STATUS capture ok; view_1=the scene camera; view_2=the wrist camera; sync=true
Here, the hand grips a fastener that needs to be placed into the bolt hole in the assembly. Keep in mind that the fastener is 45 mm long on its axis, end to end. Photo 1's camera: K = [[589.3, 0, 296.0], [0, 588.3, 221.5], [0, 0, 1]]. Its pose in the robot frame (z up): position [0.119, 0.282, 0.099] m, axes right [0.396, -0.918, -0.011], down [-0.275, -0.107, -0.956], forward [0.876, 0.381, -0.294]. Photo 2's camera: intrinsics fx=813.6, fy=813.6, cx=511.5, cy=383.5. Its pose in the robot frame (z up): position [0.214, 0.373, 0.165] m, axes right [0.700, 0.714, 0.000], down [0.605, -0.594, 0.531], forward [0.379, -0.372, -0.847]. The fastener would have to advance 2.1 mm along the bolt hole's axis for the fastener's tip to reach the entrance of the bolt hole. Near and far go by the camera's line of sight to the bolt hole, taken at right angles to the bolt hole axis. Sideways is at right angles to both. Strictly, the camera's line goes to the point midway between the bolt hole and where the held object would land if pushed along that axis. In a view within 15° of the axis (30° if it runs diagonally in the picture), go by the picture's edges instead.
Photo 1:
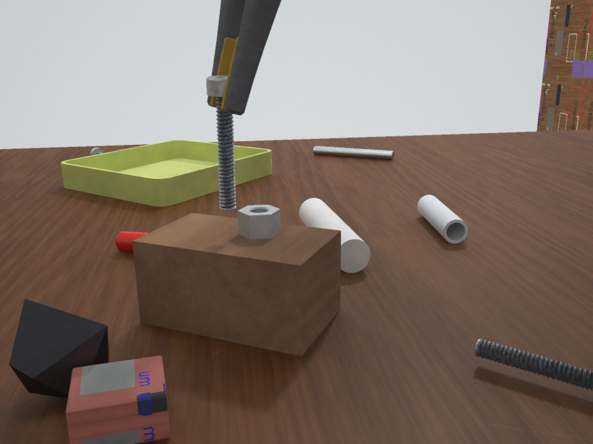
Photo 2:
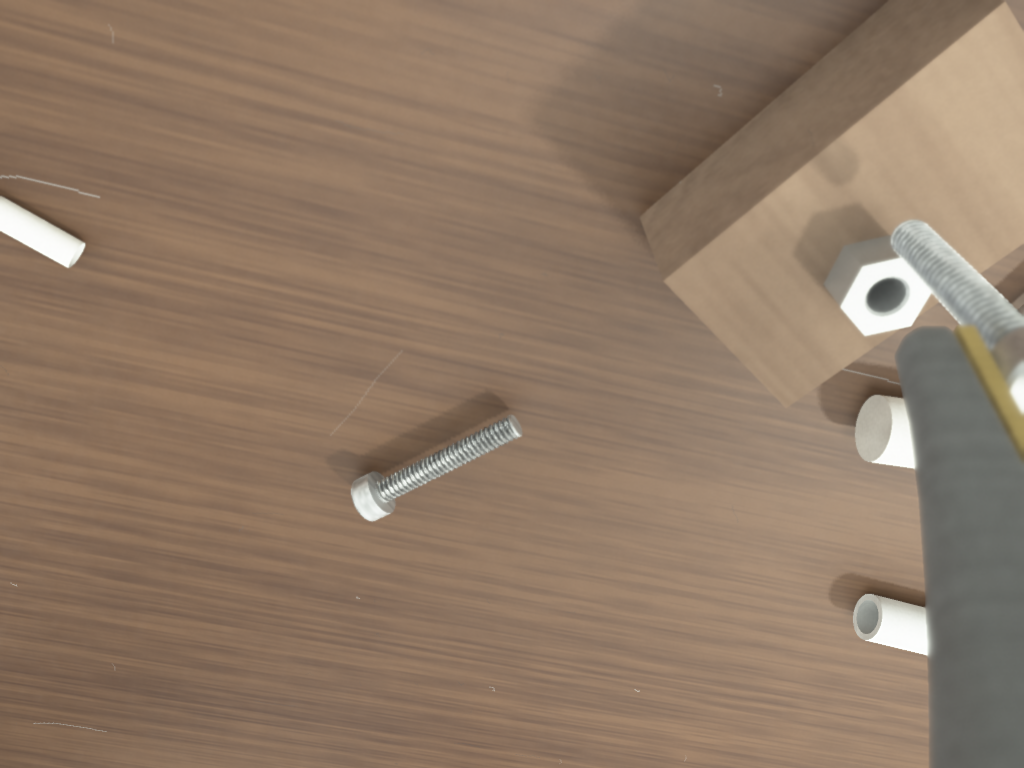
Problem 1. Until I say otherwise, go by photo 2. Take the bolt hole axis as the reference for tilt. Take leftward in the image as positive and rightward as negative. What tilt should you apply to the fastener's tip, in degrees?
2°
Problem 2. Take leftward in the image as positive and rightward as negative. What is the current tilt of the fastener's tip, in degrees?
-2°
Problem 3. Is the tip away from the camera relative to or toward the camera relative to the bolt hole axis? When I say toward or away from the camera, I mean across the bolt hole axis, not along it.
toward
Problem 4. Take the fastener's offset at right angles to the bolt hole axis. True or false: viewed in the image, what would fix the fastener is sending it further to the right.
False
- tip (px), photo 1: (227, 208)
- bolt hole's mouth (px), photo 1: (259, 209)
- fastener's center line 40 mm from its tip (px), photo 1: (224, 93)
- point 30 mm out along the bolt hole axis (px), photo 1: (256, 126)
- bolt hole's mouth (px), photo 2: (887, 296)
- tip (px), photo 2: (909, 236)
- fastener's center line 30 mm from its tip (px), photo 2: (995, 325)
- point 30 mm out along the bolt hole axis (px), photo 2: (973, 393)
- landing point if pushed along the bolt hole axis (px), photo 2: (903, 231)
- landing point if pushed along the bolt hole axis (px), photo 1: (228, 213)
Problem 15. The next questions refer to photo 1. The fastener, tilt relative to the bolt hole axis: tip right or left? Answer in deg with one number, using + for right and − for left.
-1
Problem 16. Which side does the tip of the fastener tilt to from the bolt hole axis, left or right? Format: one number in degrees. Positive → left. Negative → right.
1
